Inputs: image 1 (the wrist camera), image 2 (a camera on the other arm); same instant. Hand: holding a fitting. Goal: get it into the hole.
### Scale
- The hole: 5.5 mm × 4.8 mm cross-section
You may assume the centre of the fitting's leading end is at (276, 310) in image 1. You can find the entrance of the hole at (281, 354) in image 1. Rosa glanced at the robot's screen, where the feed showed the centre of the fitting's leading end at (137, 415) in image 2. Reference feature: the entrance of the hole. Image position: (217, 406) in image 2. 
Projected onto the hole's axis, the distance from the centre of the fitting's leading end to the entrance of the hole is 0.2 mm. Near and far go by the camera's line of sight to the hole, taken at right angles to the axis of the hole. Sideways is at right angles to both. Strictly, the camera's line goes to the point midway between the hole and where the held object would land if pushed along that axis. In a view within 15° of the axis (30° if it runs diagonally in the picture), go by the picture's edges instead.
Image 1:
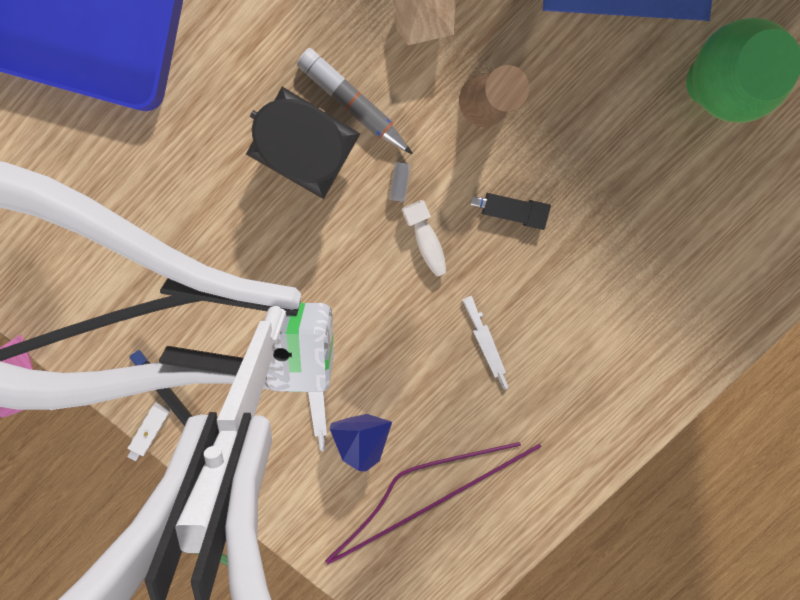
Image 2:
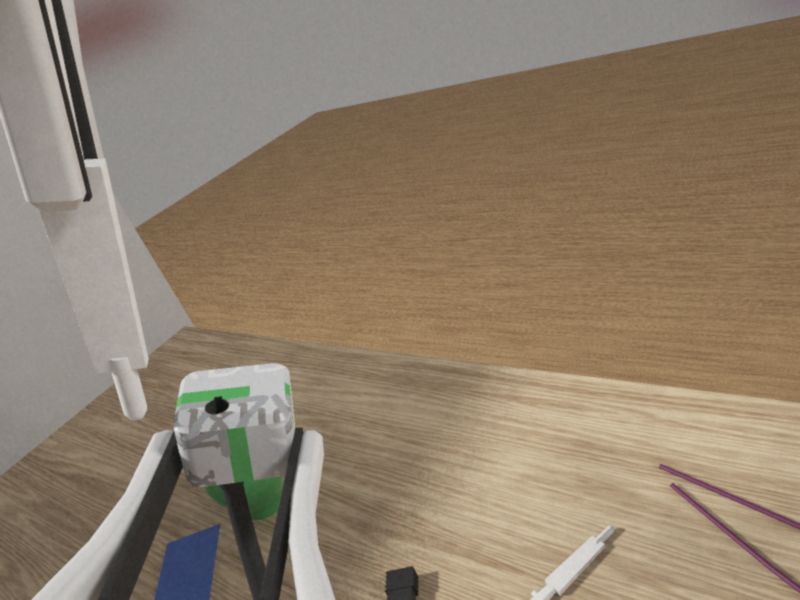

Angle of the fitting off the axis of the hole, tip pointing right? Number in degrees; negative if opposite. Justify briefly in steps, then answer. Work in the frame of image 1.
Tip at (276, 310)
50 mm back along its center line: (232, 432)
If it were straight, that would be at (236, 431)
The difference has a component of 4.3 px left
At about 4.73 px/mm, that's 4.3 / 4.73 = 0.9 mm
Its rear end leans asin(0.9 / 50) = 1° that way, so its tip points right
Answer: +1
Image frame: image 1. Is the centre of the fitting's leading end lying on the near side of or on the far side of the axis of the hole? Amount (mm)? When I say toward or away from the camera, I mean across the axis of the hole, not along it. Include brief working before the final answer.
Image 1: tip at (276, 310), hole at (281, 354)
Image 2: tip at (137, 415), hole at (217, 406)
Let g be the gap along the axis, d the offset away from image 1's camera, and s the offset to the right in image 1
s ≈ -5.0 mm
In image 1 it looks -11.8 mm out along the axis: 0.6 g + 0.8 d + 0.02 s = -11.8
In image 2 it looks 1.8 mm out along the axis: 0.78 g - 0.3 d + 0.55 s = 1.8
Solving: g = 0.2 mm, d = -14.7 mm
Answer: 14.7 mm to the near side
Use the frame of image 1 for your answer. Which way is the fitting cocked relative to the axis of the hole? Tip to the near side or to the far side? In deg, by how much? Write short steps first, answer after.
If it were straight, the fitting would be seen about 33° from end-on
It's seen about 34° from end-on
Its rear end leans 34 - 33 = 1° to the far side, so its tip points to the near side
Answer: 1 deg to the near side
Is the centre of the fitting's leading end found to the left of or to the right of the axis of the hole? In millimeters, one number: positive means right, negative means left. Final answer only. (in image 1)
-5.0
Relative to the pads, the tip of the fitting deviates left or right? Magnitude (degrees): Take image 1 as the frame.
1 deg right
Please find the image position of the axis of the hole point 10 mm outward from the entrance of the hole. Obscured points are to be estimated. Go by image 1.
(275, 375)
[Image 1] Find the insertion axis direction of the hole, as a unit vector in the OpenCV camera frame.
[0.00, -0.51, 0.86]
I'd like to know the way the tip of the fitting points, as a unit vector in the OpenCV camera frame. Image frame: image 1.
[0.02, -0.51, 0.86]
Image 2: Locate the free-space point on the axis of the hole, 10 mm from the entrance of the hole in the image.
(209, 367)
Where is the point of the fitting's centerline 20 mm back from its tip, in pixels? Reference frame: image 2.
(113, 333)
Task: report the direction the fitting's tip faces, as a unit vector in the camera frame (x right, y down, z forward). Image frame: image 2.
[-0.01, 0.85, 0.53]
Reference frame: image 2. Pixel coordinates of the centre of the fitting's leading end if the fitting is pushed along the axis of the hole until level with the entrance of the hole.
(137, 416)
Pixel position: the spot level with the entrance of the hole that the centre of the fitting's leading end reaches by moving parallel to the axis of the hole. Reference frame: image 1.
(276, 310)
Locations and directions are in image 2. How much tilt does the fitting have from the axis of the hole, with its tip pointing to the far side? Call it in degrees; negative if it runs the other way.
+1
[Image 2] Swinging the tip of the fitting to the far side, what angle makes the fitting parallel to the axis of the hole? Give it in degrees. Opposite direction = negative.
-1
